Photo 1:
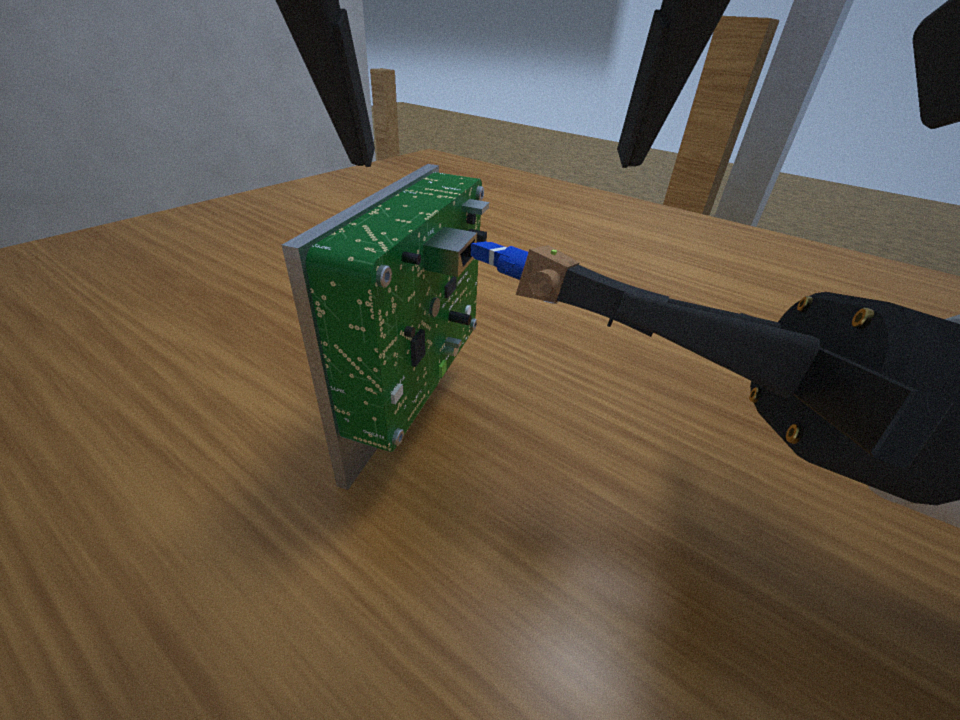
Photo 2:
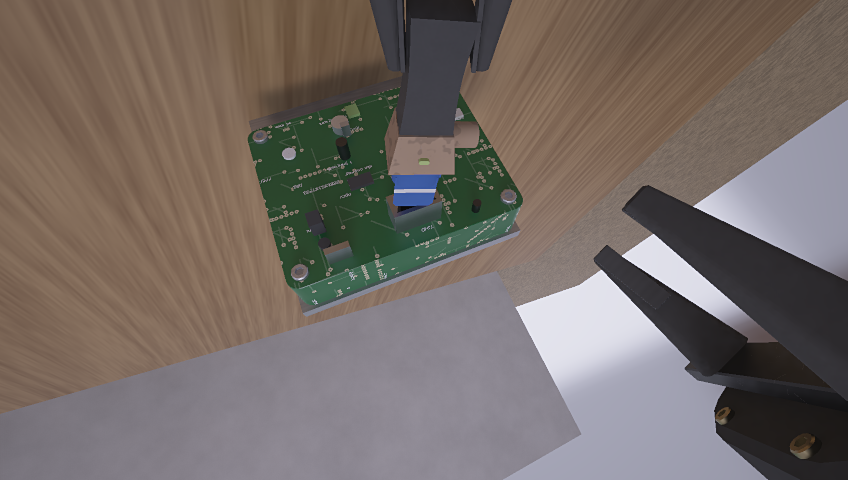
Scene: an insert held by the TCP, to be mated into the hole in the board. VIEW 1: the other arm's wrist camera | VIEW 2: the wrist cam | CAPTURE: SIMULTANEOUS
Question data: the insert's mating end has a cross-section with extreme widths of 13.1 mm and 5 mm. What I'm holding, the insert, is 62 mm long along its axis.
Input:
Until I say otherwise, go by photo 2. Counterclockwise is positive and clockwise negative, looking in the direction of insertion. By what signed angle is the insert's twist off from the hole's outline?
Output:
-16°

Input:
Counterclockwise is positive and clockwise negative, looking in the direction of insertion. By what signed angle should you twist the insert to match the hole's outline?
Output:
+16°

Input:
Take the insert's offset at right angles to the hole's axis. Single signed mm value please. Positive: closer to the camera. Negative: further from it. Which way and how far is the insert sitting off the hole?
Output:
2.3

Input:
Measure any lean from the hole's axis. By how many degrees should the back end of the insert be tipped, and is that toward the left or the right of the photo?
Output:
8°, toward the left.

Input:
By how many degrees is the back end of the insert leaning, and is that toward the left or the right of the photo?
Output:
8°, toward the right.

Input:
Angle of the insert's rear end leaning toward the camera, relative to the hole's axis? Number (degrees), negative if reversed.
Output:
-8

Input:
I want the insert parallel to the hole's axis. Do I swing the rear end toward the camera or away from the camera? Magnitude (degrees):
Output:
toward, 8°

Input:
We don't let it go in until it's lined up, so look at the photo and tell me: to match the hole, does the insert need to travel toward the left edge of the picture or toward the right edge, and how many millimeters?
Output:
Toward the right edge, 0.8 mm

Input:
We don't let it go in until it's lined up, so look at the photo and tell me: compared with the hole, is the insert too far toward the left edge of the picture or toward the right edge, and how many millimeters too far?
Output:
Toward the left edge, 0.8 mm
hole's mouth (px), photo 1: (467, 254)
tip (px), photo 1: (476, 248)
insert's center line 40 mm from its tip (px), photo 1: (589, 290)
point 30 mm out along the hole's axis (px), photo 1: (555, 271)
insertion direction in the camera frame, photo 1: [-0.94, -0.23, 0.23]
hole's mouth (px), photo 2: (413, 198)
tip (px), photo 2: (411, 200)
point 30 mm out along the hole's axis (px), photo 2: (411, 141)
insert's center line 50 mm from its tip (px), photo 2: (433, 63)
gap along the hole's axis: 2.6 mm
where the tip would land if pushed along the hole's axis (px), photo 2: (411, 204)
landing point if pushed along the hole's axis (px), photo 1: (469, 247)
